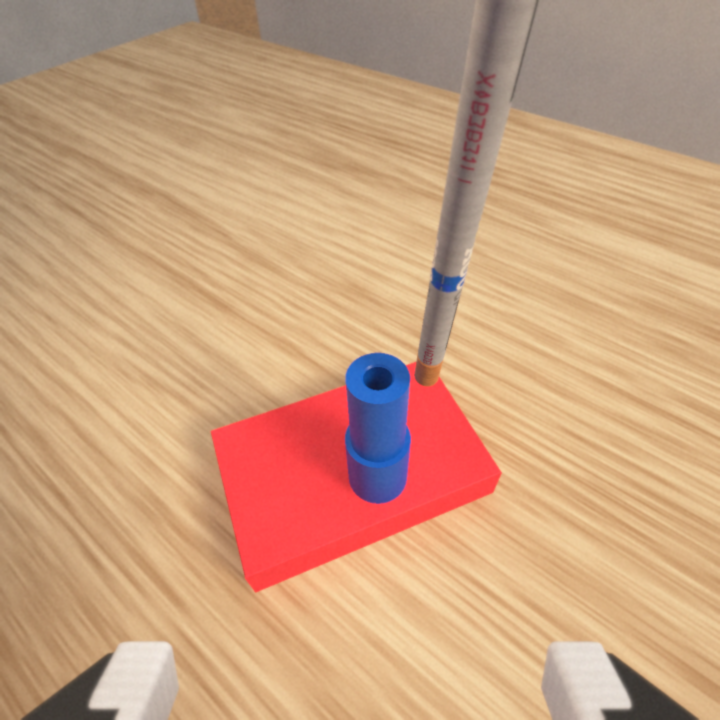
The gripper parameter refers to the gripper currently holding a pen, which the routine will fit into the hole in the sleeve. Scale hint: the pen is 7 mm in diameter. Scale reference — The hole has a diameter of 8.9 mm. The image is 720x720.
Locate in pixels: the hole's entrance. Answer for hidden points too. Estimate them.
[377, 377]

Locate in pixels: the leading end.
[426, 377]

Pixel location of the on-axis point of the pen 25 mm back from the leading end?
[436, 330]

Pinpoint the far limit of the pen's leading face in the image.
[426, 369]

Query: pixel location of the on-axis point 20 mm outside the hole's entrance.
[377, 330]

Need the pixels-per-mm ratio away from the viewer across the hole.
2.7

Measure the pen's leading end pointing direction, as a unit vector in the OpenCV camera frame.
[0.02, 0.49, 0.87]

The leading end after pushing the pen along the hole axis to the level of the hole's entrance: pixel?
[425, 382]

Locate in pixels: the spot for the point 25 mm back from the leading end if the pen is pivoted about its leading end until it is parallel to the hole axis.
[433, 315]

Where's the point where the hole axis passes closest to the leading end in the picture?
[377, 371]

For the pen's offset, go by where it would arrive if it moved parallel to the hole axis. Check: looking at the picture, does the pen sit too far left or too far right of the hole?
Too far right

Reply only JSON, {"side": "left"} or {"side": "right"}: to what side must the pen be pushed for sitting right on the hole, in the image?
{"side": "left"}

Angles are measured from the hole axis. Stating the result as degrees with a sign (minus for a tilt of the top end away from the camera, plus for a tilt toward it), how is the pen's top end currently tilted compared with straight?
+11°

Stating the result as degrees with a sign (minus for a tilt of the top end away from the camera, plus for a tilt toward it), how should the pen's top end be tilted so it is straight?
-11°

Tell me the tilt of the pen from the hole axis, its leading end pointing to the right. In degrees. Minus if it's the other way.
-1

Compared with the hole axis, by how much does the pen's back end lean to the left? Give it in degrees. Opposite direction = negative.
-1

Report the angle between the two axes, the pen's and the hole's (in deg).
11
